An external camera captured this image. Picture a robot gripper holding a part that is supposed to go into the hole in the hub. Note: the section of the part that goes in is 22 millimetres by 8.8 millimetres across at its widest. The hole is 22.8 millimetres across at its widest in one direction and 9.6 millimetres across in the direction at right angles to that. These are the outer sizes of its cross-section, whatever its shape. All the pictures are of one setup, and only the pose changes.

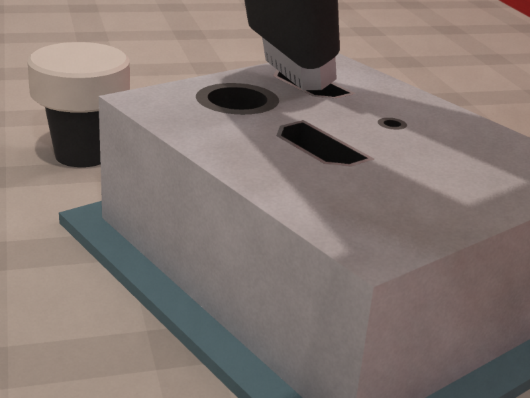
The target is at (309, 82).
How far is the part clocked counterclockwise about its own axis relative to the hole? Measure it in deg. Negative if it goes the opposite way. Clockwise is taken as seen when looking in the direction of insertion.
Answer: 1.5
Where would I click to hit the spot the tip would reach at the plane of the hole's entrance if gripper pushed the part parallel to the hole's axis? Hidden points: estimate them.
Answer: (295, 80)

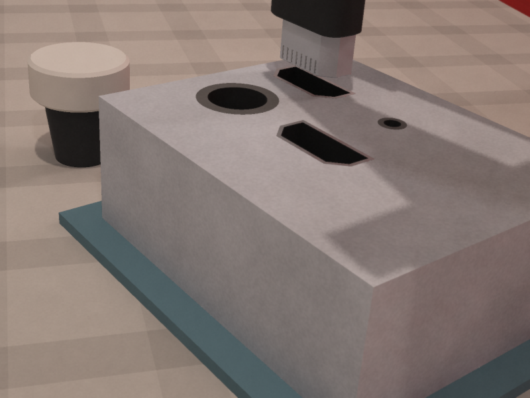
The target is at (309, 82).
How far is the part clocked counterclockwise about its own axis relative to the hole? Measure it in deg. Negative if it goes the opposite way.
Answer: 0.0
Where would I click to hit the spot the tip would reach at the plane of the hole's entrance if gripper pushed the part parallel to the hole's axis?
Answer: (309, 82)

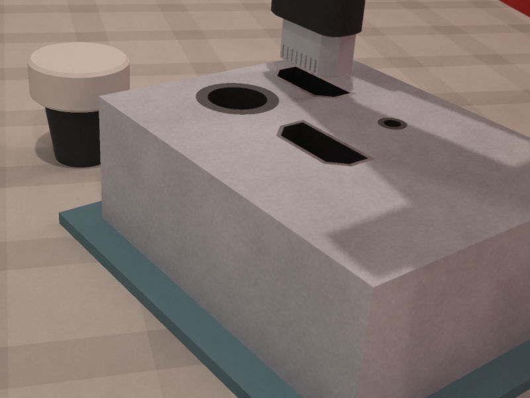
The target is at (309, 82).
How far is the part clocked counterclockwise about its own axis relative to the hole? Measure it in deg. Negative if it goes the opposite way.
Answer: 0.0
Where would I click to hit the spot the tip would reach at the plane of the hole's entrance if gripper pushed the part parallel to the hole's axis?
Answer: (309, 82)

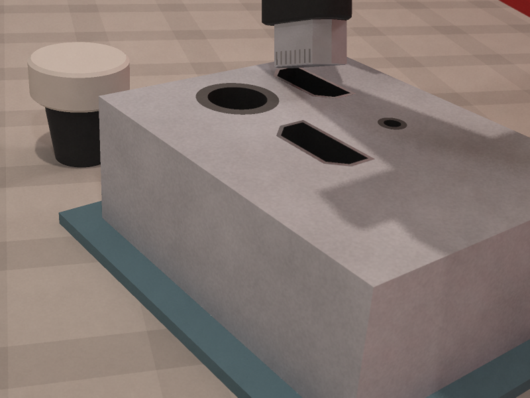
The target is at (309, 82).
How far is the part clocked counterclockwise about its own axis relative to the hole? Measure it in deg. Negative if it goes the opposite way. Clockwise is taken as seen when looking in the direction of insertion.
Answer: 0.0
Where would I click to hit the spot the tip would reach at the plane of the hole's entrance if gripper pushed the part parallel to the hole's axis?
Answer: (303, 84)

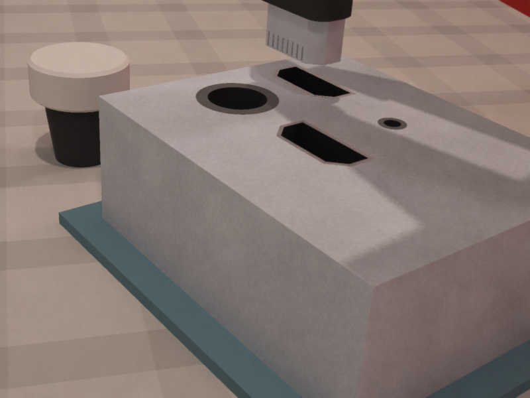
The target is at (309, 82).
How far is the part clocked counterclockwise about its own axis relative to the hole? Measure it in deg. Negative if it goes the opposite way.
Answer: 0.1
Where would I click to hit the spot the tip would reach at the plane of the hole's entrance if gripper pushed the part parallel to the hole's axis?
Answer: (294, 95)

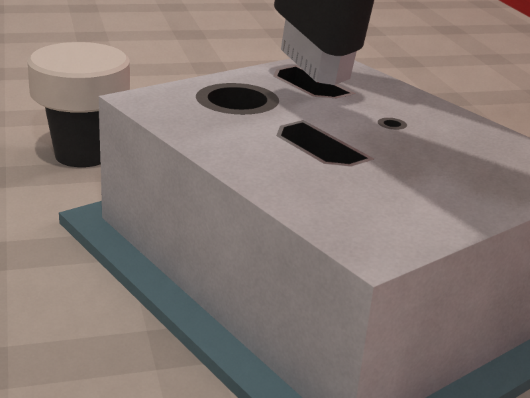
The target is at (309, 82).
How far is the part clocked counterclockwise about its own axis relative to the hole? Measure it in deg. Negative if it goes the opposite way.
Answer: 0.0
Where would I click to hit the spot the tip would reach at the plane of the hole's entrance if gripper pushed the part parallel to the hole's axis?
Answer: (309, 82)

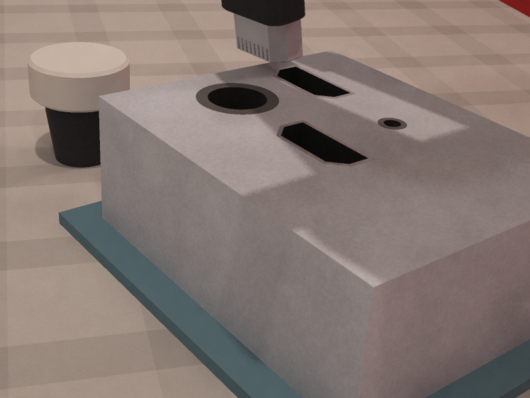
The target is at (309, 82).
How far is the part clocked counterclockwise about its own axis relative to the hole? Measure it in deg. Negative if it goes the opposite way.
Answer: 0.0
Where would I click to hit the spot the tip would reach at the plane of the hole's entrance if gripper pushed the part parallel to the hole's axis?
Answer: (265, 61)

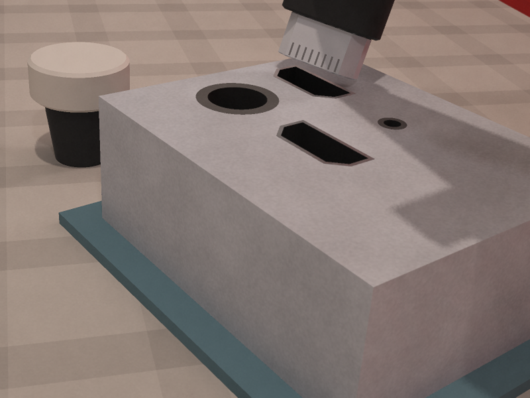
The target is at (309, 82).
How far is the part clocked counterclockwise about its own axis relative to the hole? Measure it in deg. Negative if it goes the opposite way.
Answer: 28.9
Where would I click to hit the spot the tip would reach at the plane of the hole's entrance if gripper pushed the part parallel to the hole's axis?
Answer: (314, 81)
